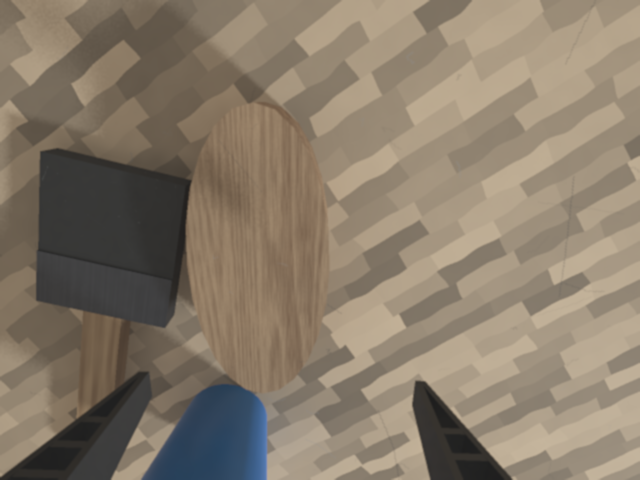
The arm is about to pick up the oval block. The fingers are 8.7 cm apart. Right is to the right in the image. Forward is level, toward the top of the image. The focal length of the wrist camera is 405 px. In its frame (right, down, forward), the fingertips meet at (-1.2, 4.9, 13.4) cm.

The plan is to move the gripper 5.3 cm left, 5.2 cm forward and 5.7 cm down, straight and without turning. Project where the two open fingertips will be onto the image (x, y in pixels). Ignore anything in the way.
(64, 192) and (269, 199)

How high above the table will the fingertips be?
1.4 cm

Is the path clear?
No

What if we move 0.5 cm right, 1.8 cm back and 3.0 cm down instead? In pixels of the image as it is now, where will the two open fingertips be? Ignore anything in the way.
(197, 370) and (406, 377)

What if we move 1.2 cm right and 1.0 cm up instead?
(178, 405) and (460, 414)

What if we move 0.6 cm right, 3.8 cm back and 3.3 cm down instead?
(206, 406) and (404, 412)

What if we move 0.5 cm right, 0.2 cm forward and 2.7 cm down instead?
(190, 334) and (412, 341)

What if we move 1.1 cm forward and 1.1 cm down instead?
(158, 337) and (409, 345)

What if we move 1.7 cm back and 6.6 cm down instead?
(208, 324) and (382, 330)
